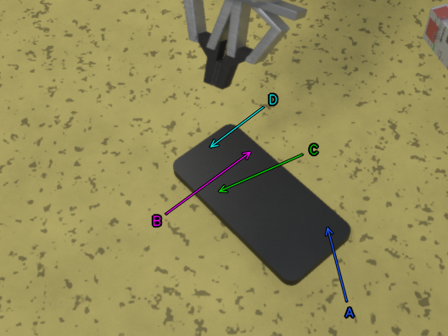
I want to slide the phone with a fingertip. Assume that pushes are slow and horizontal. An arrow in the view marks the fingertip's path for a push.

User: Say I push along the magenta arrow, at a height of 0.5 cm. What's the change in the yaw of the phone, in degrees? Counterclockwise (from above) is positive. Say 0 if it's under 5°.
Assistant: -43
